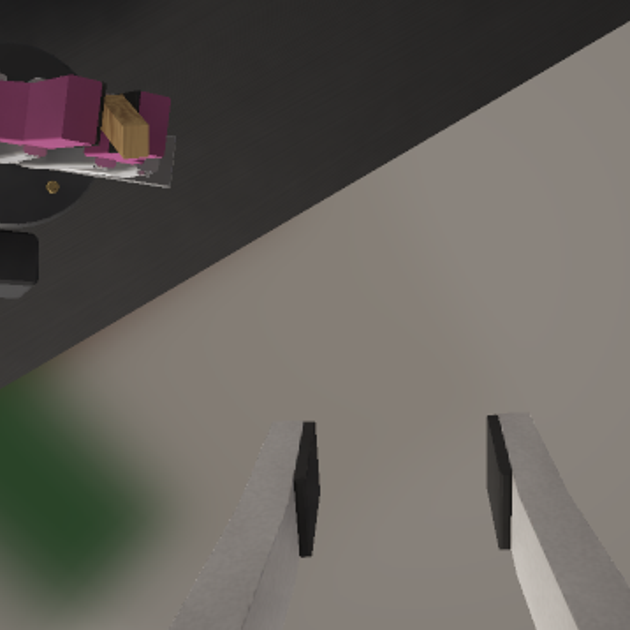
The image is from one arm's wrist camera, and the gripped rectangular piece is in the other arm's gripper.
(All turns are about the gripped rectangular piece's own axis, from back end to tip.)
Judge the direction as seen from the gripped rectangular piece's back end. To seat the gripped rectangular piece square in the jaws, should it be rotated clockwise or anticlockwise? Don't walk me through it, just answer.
anticlockwise

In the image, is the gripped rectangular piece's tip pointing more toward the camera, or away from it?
toward

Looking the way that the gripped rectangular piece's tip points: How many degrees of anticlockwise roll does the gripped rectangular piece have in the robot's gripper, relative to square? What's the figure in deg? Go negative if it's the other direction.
-16

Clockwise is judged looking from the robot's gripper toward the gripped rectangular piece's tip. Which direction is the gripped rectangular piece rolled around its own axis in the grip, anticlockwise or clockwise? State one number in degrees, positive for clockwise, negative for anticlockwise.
16
